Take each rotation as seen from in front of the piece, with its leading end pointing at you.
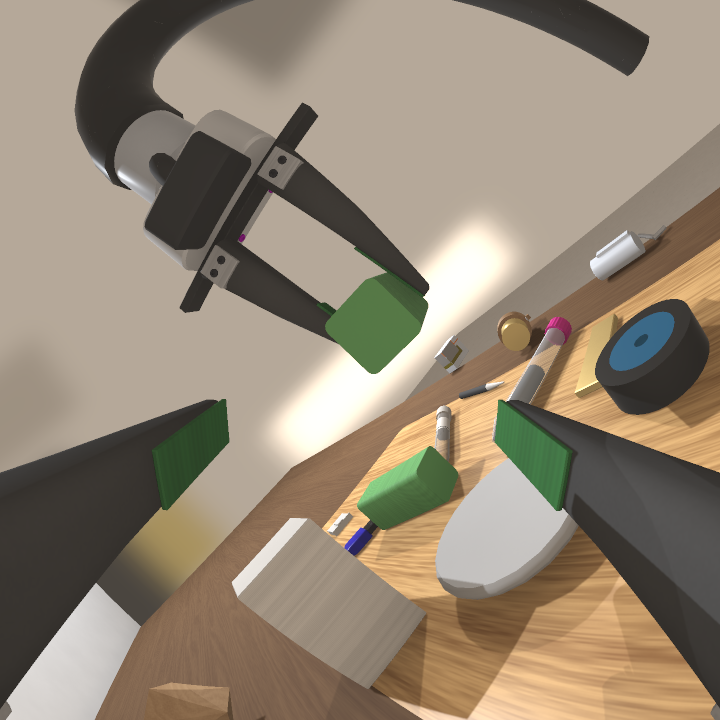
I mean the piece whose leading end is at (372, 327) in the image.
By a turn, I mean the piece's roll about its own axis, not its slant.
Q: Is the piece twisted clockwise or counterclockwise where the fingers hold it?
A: clockwise
